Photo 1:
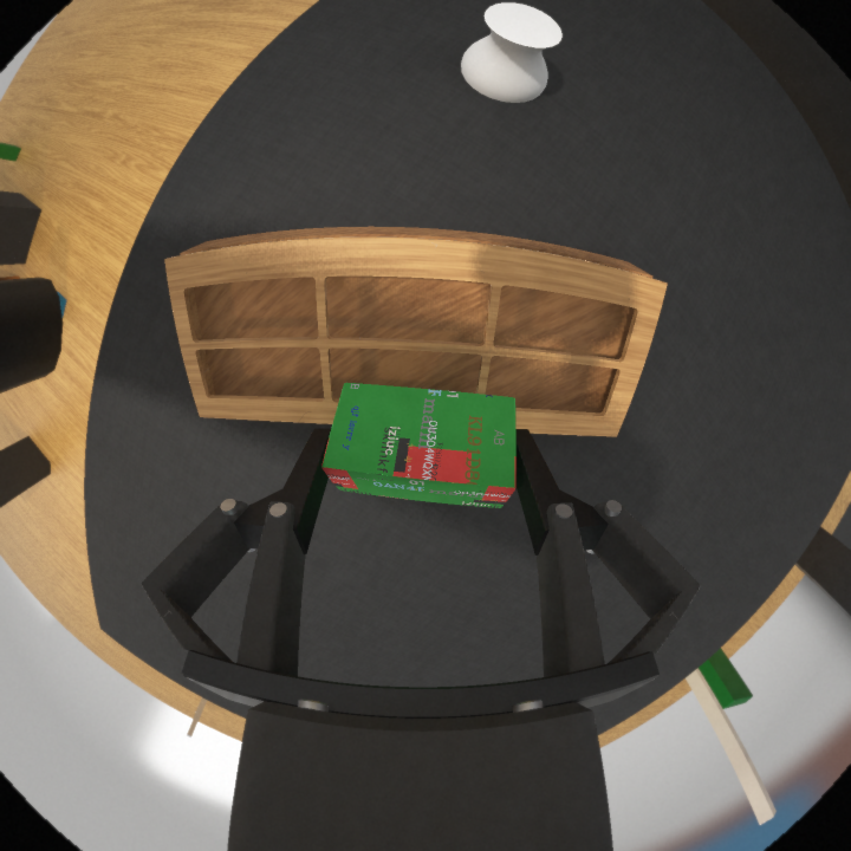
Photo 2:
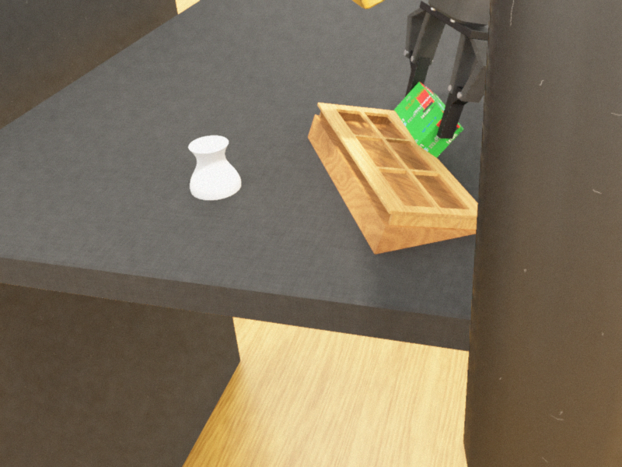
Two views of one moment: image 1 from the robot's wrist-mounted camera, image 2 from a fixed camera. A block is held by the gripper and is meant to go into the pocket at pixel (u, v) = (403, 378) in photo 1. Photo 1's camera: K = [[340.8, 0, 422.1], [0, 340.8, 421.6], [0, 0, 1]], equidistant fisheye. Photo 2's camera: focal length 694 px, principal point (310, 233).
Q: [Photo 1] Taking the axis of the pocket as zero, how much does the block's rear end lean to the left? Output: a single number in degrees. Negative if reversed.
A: 6
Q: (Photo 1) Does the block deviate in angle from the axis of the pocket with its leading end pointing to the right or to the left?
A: right
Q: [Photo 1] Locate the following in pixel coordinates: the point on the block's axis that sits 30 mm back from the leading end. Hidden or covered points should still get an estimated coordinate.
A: (417, 487)
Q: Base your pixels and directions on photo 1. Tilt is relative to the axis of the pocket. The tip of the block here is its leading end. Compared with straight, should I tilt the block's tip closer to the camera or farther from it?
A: Farther from the camera.
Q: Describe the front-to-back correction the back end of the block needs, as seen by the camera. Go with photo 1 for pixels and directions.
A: Leaning toward the camera
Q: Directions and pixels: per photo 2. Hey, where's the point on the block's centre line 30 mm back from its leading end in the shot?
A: (439, 105)
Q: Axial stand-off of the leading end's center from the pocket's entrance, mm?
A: 15.2 mm
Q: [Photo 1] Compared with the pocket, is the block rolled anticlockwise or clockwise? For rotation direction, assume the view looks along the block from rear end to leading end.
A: anticlockwise
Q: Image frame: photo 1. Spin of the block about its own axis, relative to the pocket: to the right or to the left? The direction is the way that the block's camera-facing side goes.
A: left
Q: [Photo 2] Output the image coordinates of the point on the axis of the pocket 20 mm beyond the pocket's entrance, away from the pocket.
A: (416, 132)
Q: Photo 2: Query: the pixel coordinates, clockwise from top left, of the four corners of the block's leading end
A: (393, 109), (412, 122), (436, 158), (417, 144)
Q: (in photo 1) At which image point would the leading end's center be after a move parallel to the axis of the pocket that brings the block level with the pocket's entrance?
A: (427, 387)
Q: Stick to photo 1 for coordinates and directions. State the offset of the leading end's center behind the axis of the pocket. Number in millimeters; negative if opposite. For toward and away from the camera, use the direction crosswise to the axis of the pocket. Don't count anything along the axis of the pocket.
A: 3.5
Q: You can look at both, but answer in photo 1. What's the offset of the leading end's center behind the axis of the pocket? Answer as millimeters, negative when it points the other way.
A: 3.5
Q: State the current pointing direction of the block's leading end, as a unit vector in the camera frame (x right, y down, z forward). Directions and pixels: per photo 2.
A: [-0.63, 0.69, 0.37]
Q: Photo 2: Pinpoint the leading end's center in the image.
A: (414, 133)
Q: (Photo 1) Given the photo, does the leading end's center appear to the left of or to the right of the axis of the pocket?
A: right
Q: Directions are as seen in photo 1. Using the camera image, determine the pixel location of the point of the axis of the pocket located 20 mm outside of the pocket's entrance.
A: (401, 405)
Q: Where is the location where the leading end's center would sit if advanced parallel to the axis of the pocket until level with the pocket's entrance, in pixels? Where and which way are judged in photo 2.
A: (410, 150)
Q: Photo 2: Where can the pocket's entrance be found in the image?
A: (410, 154)
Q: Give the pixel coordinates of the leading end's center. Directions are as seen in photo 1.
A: (428, 407)
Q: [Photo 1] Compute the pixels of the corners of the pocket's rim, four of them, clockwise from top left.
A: (327, 347), (483, 354), (474, 408), (332, 402)
